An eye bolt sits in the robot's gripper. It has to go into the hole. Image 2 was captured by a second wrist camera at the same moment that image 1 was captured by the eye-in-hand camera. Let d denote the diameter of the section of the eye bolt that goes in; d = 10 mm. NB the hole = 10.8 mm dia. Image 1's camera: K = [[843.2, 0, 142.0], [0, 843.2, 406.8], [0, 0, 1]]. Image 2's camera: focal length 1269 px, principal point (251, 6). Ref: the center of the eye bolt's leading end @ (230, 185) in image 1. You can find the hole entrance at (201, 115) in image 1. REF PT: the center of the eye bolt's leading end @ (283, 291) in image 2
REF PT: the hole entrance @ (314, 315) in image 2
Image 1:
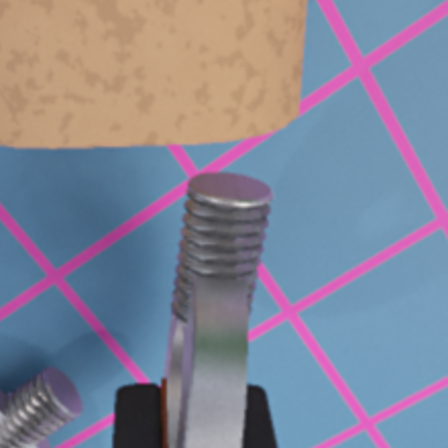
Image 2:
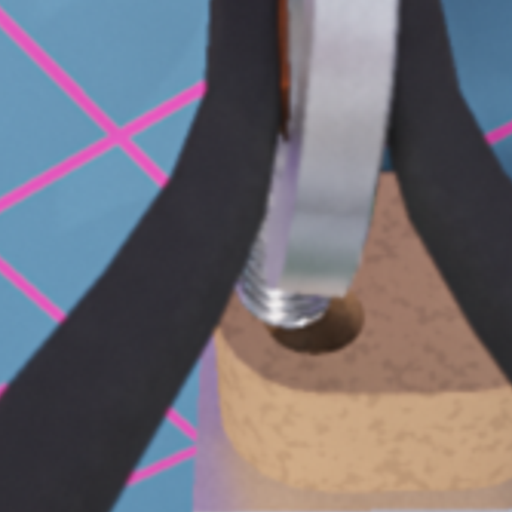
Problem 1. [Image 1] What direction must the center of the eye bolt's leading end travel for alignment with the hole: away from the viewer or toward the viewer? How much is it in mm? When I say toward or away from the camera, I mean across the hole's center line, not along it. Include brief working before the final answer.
Image 1: tip at (230, 185), hole at (201, 115)
Image 2: tip at (283, 291), hole at (314, 315)
Let g be the gap along the axis, d the offset away from image 1's camera, and s the offset to the right in image 1
s ≈ 3.4 mm
In image 1 it looks 7.3 mm out along the axis: 0.97 g - 0.25 d = 7.3
In image 2 it looks 2.3 mm out along the axis: 0.68 g + 0.73 d - 0.07 s = 2.3
Solving: g = 6.8 mm, d = -2.8 mm
So: away, 2.8 mm

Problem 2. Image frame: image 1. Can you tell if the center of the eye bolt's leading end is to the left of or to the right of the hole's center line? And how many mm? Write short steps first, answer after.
Tip at (230, 185), hole at (201, 115)
Gap along the axis ≈ 6.8 mm
Pushed straight in, it lands at (232, 122)
Its miss has a component of 31.6 px to the right
Scale that way ≈ 9.27 px/mm
Offset = 31.6 / 9.27 = 3.4 mm
So: right, 3.4 mm

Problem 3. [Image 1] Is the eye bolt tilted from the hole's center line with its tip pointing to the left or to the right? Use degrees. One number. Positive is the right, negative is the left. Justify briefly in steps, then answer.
Tip at (230, 185)
30 mm back along its center line: (194, 408)
If it were straight, that would be at (224, 409)
The difference has a component of 29.7 px to the left
At about 7.67 px/mm, that's 29.7 / 7.67 = 3.9 mm
Its rear end leans asin(3.9 / 30) = 7° that way, so its tip points to the right
So: +7
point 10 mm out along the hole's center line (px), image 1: (200, 203)
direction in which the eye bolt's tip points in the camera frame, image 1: [0.10, -0.83, -0.55]
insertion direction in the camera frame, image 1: [-0.03, -0.83, -0.55]
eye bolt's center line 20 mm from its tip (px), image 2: (308, 140)
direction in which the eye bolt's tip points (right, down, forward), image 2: [-0.10, 0.83, 0.55]
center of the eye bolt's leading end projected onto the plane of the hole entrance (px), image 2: (284, 338)

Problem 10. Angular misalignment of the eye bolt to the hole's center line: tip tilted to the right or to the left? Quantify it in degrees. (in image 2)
left, 7°

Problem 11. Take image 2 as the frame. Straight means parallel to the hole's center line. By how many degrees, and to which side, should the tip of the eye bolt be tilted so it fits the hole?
7° to the right

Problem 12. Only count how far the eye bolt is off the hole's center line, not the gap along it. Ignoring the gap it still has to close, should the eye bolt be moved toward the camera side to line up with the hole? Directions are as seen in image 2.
No

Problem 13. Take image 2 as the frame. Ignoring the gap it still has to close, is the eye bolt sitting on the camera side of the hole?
Yes
